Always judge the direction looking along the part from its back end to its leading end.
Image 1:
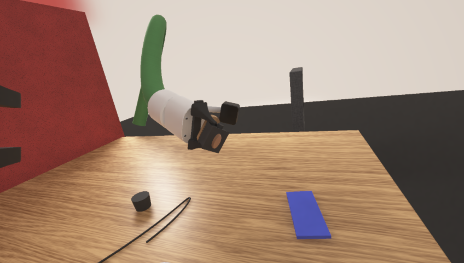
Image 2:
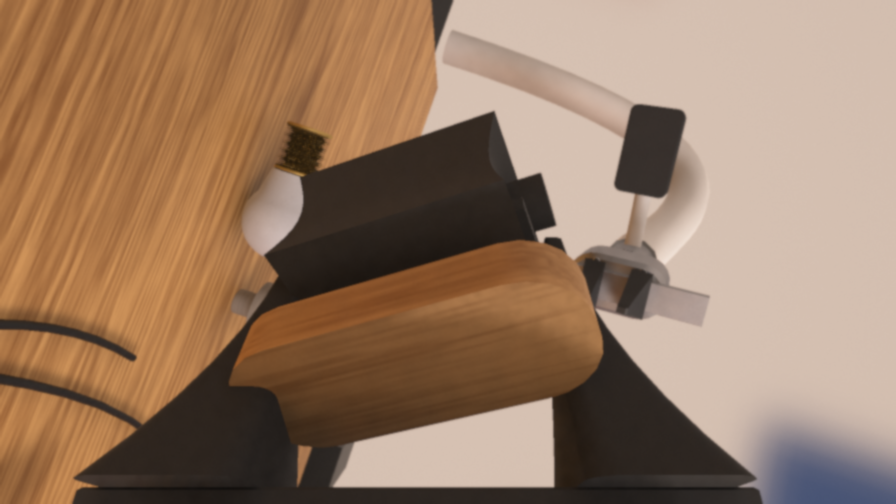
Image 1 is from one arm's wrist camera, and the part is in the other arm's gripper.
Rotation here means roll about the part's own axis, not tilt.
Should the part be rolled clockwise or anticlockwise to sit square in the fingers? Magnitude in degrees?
20 degrees clockwise
